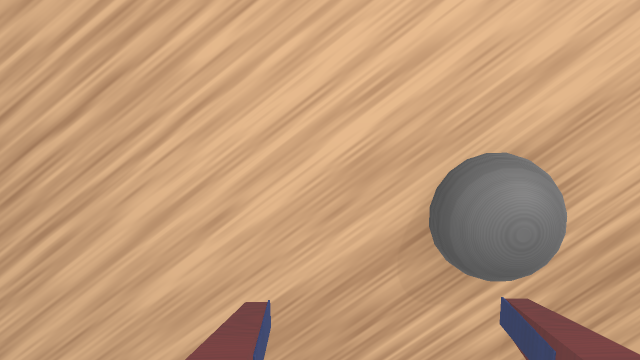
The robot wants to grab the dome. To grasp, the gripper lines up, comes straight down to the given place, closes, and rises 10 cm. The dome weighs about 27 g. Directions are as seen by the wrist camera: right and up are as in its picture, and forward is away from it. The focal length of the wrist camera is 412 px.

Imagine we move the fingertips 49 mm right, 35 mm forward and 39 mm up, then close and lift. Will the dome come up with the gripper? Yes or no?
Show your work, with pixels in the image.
Open fingertips: (408, 184) and (587, 181)
Their height above the table: 18 mm
Way in: clear.
The fingers overlap it by 6 mm from their tips.
They meet a corner or a slope.
That's too steep for friction to hold.
Answer: No

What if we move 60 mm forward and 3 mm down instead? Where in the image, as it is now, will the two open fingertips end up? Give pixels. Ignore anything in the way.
(285, 276) and (440, 274)

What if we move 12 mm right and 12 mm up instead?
(309, 273) and (538, 270)

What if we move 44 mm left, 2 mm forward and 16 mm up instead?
(128, 259) and (352, 256)

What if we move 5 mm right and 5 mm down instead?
(287, 328) and (516, 325)
